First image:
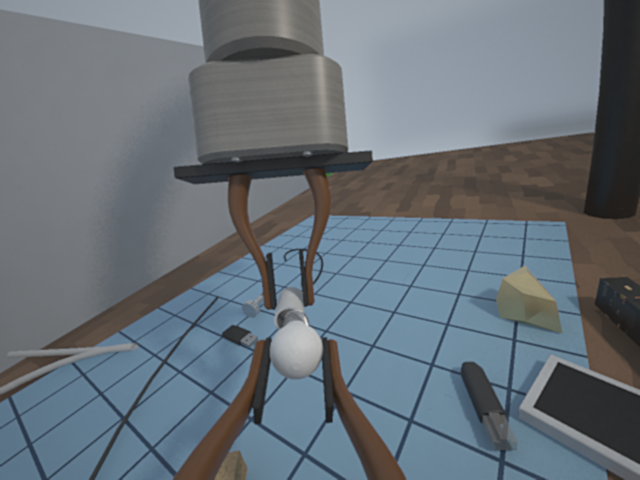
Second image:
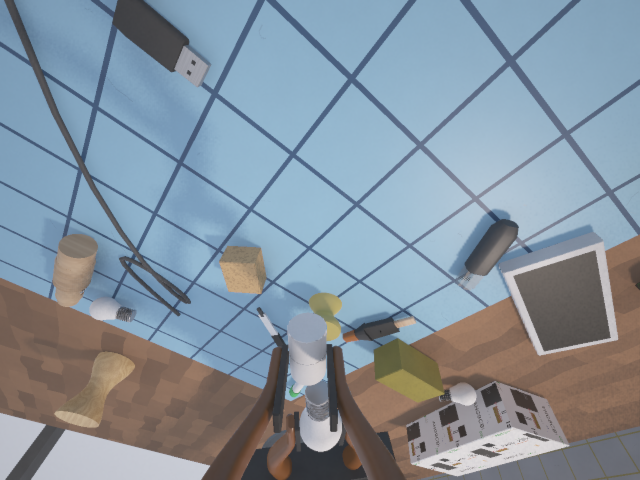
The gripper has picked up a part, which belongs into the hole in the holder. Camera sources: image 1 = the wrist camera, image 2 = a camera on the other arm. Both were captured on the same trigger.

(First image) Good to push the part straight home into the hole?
Not yet. Tilt the part's tail end 2.4° left and 3.0° away from the camera, pivoting on its leading end. Shift the part 3.4 mm left and 5.2 mm away from the camera. Then push it straight in.
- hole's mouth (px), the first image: [289, 320]
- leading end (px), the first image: [295, 320]
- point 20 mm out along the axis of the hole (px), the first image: [286, 342]
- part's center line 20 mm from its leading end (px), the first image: [296, 343]
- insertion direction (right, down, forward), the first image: [-0.05, -0.23, 0.97]
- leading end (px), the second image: [318, 391]
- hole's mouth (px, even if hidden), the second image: [308, 368]
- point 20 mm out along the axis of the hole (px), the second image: [308, 395]
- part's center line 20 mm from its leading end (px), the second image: [320, 418]
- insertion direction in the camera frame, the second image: [0.01, -0.86, -0.51]
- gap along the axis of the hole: 9.4 mm
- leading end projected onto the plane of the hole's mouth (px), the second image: [318, 378]
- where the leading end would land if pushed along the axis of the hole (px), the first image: [296, 311]
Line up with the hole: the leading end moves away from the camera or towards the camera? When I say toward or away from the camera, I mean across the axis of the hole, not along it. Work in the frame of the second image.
away
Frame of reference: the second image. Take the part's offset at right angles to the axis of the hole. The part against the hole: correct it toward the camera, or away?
away
